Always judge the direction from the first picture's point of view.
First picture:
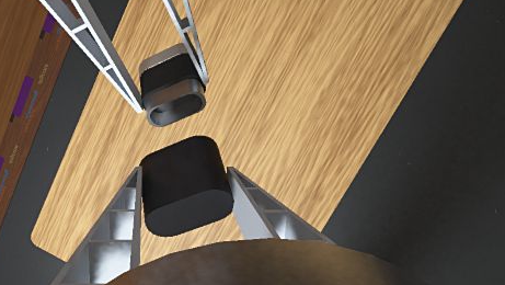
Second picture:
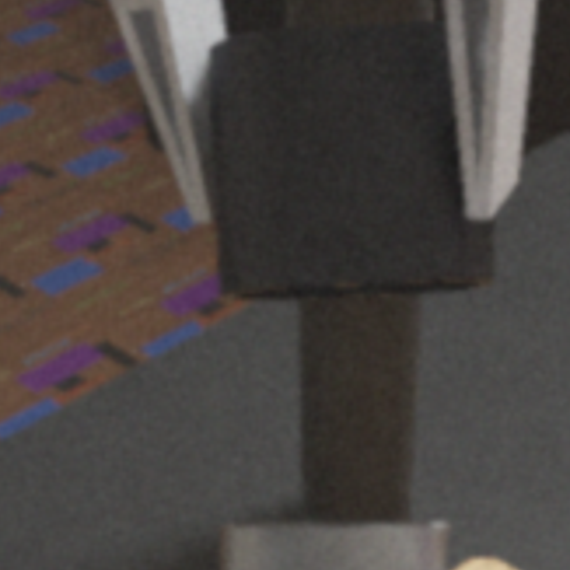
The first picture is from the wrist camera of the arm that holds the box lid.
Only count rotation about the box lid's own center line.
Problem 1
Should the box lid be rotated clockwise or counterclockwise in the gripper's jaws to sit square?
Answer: Clockwise

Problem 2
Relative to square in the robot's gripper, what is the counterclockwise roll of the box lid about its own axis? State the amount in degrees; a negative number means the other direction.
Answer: 26
